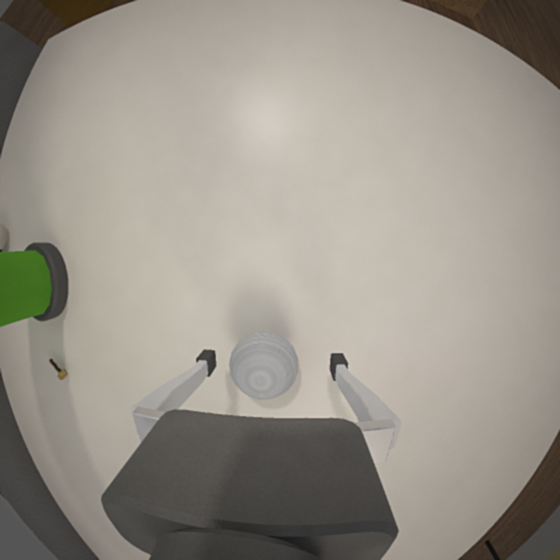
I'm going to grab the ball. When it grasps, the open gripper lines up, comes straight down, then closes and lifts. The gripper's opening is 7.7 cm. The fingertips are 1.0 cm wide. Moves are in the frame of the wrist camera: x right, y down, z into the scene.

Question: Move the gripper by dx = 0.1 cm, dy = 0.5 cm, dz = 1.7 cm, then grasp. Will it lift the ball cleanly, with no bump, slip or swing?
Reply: Yes
